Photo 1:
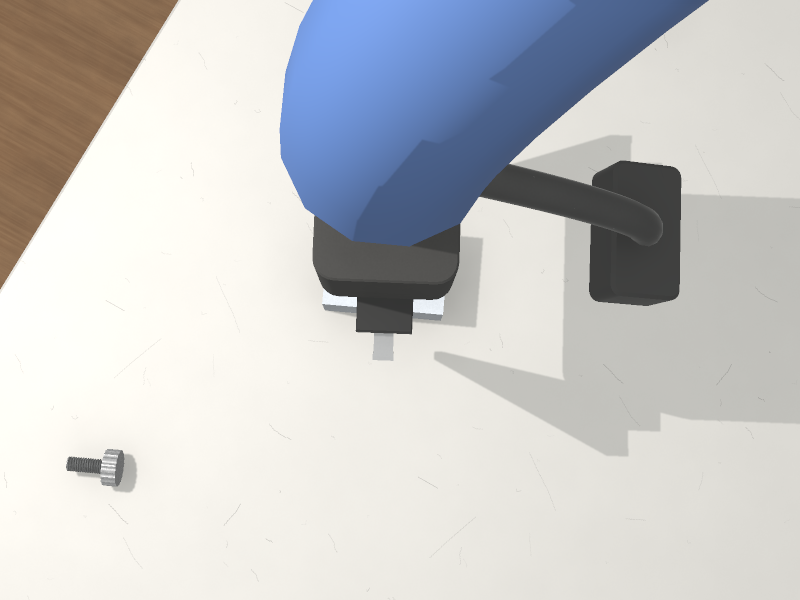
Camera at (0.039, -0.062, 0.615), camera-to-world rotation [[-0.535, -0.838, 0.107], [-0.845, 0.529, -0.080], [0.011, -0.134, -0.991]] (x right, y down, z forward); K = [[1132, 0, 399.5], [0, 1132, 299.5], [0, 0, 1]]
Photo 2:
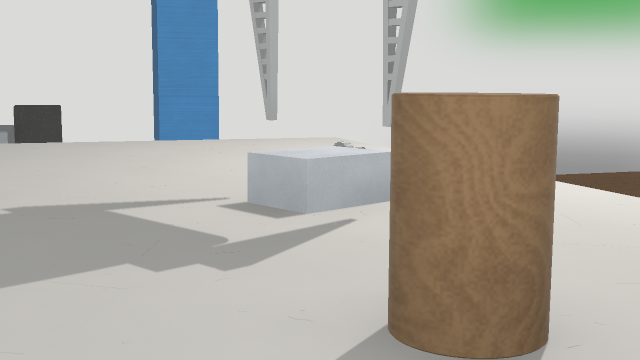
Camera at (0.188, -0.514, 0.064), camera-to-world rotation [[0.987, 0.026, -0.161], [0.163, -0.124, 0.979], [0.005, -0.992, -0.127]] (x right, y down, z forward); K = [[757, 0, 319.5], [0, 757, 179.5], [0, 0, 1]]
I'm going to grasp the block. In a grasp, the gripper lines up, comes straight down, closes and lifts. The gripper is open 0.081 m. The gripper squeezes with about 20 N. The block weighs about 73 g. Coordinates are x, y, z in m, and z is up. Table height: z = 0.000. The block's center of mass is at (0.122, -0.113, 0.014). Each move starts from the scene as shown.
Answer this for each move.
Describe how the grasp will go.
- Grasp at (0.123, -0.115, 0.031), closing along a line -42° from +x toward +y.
The fingers miss it, and close on air.
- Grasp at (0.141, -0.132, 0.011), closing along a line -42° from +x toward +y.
A finger hits the block on the way in.
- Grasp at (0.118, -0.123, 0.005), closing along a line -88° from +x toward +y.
A finger hits the block on the way in.
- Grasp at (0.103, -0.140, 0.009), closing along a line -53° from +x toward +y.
A finger catches its edge, and pushes it aside.
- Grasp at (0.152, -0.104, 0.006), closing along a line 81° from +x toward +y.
It slips out as the fingers close.
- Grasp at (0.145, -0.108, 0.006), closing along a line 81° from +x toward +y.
It slips out as the fingers close.
